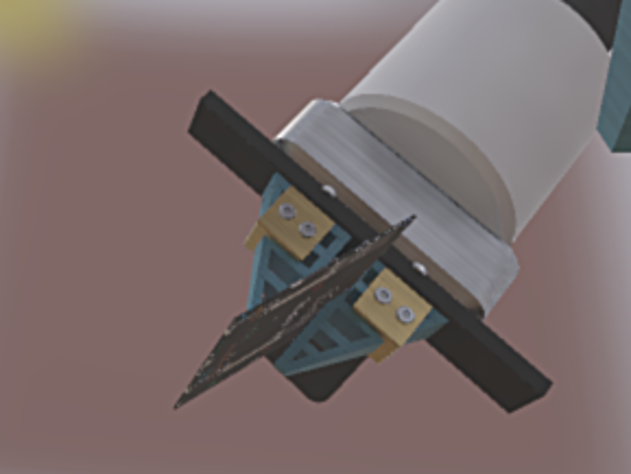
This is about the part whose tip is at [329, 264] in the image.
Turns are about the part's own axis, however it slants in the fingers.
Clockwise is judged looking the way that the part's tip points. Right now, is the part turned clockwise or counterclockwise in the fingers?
Counterclockwise
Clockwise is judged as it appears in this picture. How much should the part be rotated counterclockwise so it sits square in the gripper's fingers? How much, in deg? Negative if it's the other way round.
17
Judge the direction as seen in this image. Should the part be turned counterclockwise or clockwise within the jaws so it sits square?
Counterclockwise
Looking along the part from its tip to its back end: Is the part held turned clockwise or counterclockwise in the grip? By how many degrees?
Clockwise, 17 deg
